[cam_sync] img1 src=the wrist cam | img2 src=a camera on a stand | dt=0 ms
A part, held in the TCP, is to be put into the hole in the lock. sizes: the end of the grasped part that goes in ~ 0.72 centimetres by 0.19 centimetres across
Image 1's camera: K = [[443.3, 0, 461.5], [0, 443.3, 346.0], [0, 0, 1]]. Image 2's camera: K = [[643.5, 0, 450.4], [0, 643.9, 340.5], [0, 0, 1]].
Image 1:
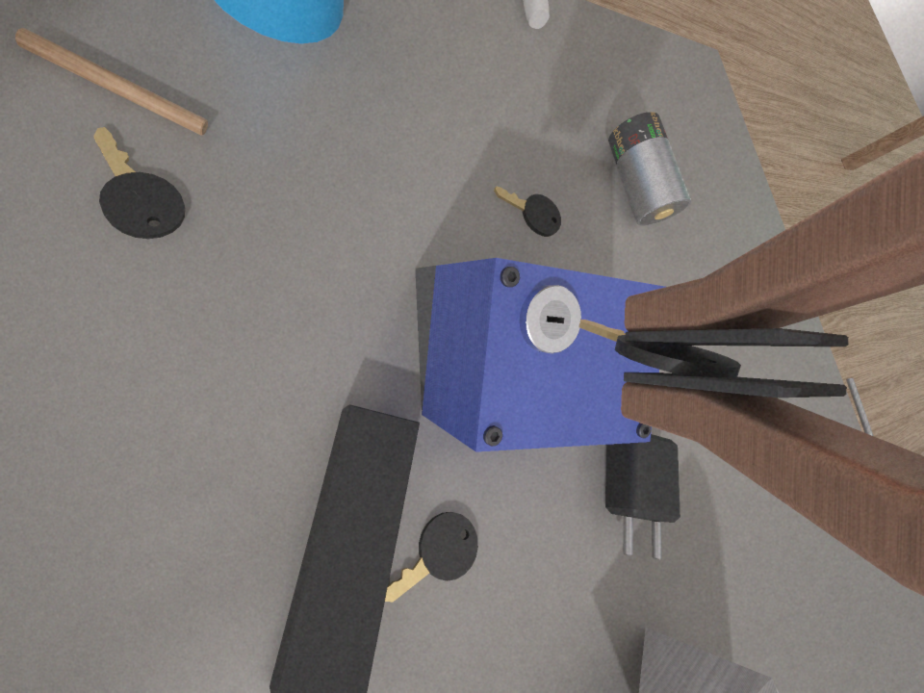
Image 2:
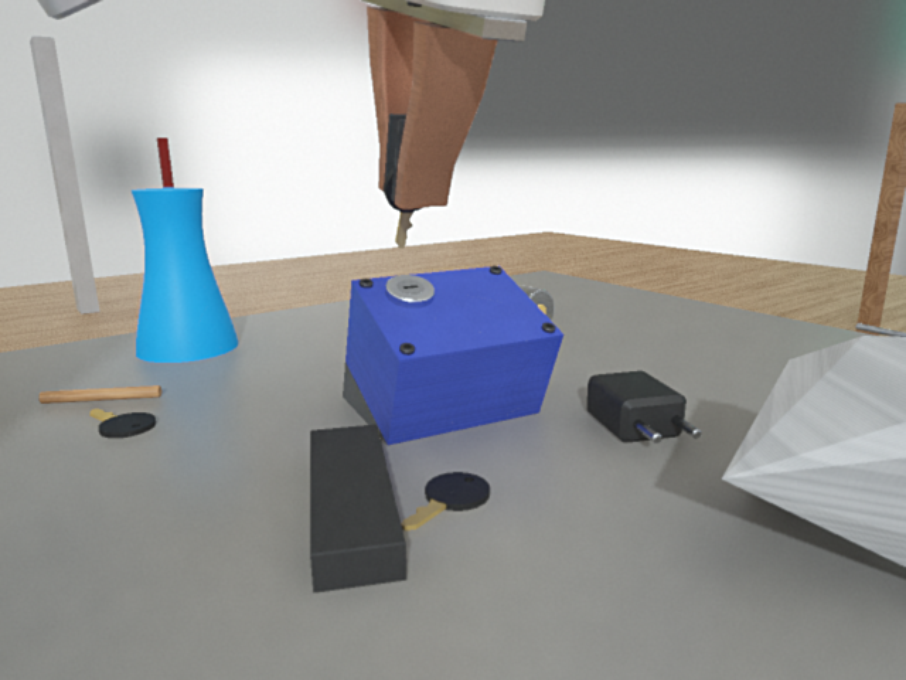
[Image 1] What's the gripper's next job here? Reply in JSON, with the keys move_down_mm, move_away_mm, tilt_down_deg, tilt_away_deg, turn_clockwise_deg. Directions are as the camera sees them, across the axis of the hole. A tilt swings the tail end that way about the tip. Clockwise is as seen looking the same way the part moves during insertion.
{"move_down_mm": -0.1, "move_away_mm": 7.5, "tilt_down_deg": -10, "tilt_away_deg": 1, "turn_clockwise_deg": 1}
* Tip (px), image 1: (582, 322)
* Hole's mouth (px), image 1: (555, 319)
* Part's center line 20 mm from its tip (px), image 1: (634, 341)
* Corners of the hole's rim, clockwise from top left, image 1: (546, 315), (564, 317), (563, 323), (546, 322)
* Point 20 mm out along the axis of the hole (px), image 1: (597, 323)
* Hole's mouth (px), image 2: (410, 287)
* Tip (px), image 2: (401, 247)
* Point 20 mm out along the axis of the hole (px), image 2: (415, 249)
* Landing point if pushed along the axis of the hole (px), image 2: (396, 288)
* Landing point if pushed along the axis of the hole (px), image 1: (537, 318)

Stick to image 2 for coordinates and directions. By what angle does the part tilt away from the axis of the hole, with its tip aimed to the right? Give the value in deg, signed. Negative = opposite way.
-3

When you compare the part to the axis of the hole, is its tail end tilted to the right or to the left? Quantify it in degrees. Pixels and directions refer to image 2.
3° right
